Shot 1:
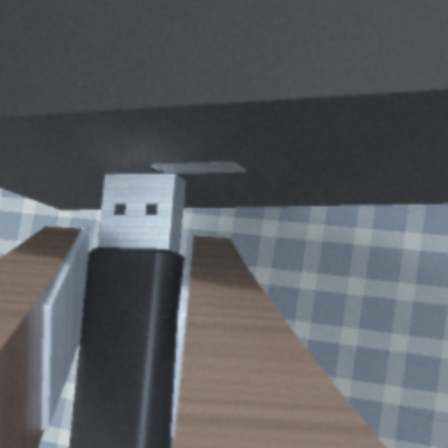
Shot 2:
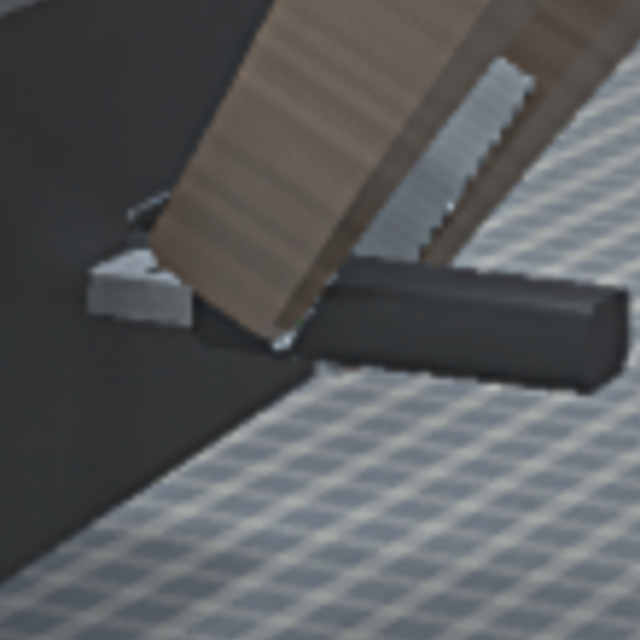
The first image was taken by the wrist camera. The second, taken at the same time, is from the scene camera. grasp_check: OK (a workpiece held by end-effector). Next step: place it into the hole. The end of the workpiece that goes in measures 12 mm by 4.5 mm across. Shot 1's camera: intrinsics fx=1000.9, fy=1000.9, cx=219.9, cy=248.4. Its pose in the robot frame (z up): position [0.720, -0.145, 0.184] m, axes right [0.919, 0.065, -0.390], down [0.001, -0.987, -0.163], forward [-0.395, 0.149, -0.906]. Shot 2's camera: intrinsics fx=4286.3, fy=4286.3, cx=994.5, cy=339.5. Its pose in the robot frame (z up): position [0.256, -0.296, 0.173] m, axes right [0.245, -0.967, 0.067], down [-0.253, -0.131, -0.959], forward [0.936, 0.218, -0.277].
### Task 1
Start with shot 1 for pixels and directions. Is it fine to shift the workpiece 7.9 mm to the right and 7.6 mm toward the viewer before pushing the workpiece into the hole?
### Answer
No. Turn the workpiece 2° anticlockwise, as seen from its tail end. Then make that move, and push it straight in.
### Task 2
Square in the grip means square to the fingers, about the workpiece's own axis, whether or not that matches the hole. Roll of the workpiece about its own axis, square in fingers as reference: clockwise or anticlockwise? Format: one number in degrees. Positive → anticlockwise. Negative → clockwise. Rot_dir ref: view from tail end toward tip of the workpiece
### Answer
+22
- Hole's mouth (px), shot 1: (198, 167)
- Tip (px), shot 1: (145, 176)
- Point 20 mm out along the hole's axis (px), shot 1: (189, 302)
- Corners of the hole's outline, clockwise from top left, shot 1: (153, 165), (231, 162), (244, 170), (168, 173)
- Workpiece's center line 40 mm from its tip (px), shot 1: (120, 438)
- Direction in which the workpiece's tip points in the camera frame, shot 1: [0.08, -0.98, 0.16]
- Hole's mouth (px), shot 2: (154, 226)
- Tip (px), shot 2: (112, 280)
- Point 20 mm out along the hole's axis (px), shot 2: (332, 250)
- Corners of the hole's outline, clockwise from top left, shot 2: (128, 216), (180, 189), (179, 236), (128, 263)
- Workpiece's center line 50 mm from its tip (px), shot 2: (570, 336)
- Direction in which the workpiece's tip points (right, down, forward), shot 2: [-0.97, -0.12, 0.23]
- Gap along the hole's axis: 0.2 mm
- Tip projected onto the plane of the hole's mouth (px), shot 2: (110, 280)
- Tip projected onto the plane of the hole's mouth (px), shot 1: (145, 174)
